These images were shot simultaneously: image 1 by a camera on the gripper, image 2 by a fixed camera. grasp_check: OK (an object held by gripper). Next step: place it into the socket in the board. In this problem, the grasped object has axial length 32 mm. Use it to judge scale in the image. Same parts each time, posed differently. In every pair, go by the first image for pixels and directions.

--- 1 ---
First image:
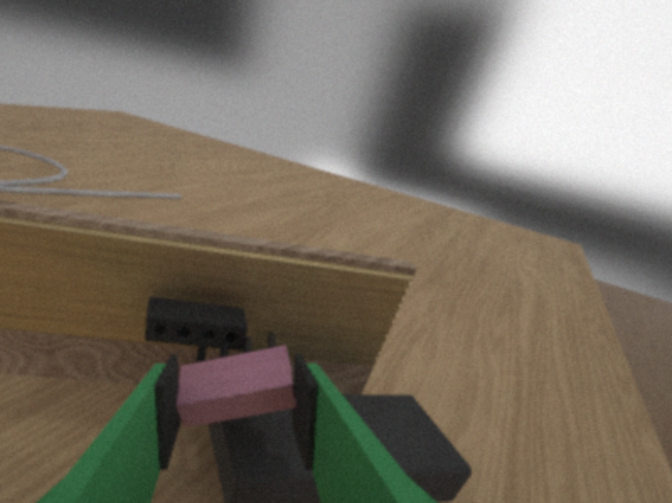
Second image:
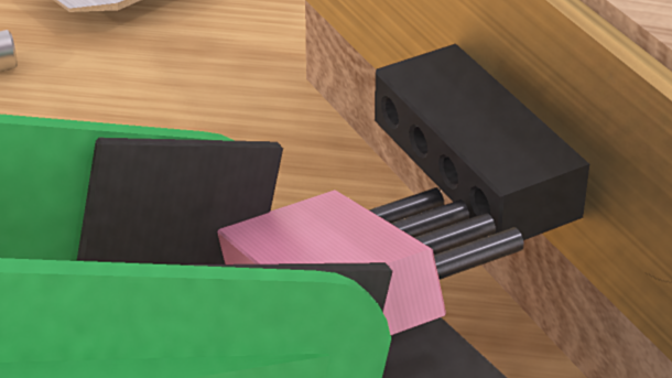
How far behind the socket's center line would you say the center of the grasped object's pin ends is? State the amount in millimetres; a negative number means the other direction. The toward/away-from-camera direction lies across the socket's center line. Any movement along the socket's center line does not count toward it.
3.8
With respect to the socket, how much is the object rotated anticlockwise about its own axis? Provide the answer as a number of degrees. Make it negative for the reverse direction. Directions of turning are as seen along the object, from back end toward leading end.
24
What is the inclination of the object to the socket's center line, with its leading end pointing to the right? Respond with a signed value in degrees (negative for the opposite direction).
5
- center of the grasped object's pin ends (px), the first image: [236, 342]

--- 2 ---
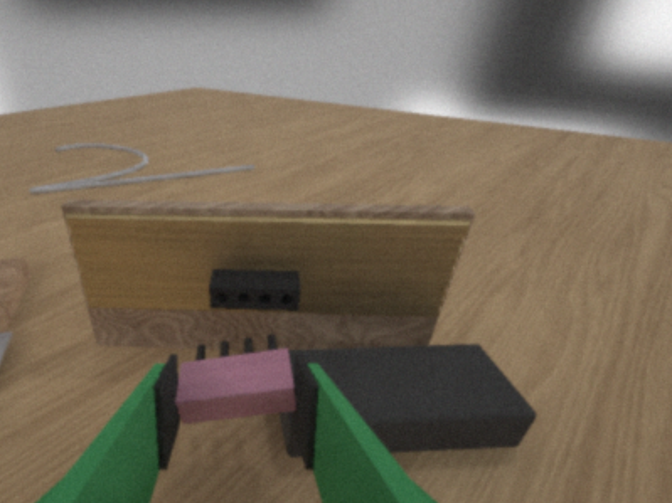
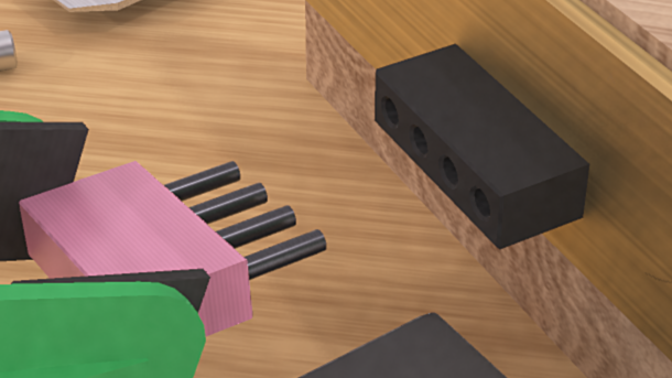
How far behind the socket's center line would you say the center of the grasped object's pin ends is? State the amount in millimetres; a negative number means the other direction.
4.1
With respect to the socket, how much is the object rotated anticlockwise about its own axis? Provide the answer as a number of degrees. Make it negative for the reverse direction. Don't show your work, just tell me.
10
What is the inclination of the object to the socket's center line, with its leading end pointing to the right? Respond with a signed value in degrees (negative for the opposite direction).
-3
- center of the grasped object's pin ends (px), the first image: [236, 342]

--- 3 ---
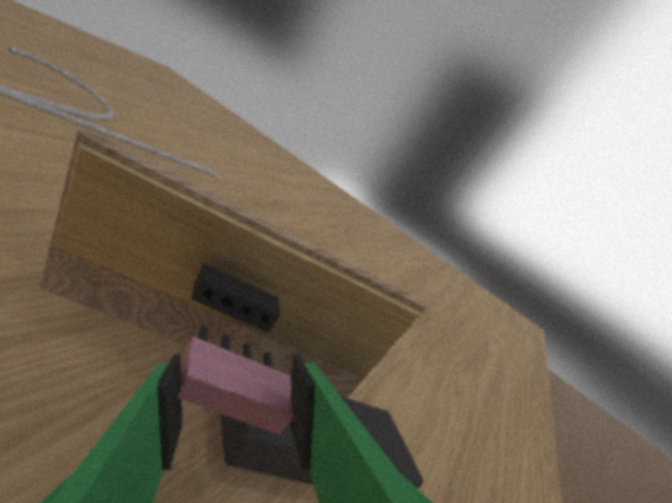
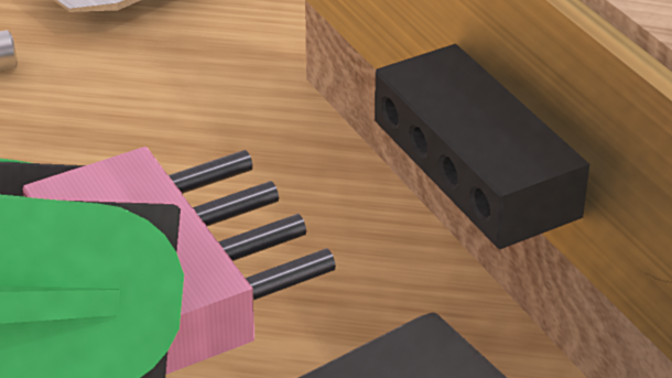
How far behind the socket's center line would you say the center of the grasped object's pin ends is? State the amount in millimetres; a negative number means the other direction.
0.0
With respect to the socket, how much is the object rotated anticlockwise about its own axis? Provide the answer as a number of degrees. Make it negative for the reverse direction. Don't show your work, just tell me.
0
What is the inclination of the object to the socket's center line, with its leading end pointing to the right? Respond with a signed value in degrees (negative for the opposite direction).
0
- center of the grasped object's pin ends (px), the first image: [236, 342]

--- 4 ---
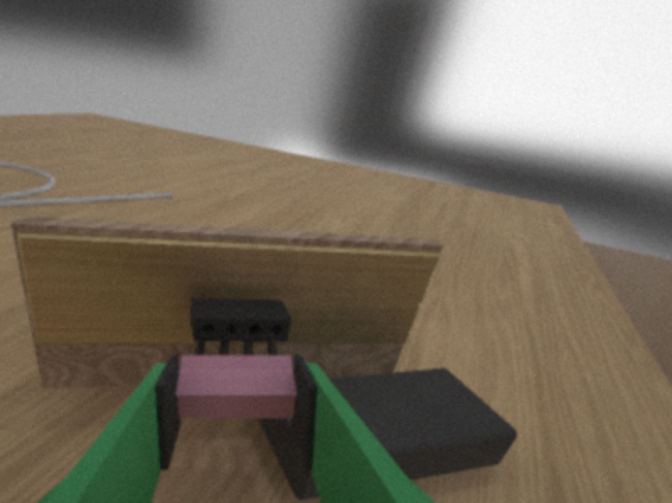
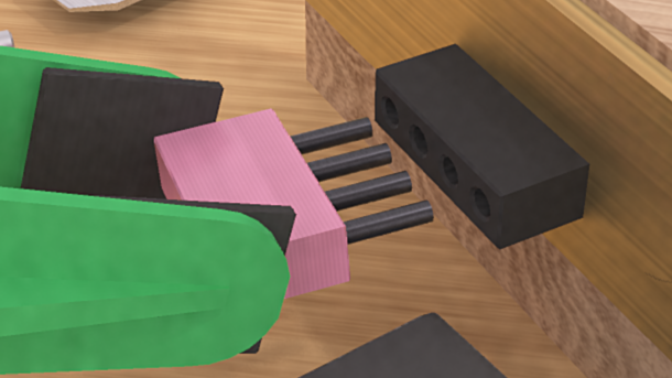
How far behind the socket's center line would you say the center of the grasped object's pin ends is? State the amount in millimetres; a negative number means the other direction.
1.1
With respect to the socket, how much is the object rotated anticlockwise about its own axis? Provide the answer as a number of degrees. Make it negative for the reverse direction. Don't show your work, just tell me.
7
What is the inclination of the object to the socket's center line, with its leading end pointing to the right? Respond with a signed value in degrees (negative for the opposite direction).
10
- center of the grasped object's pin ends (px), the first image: [236, 342]
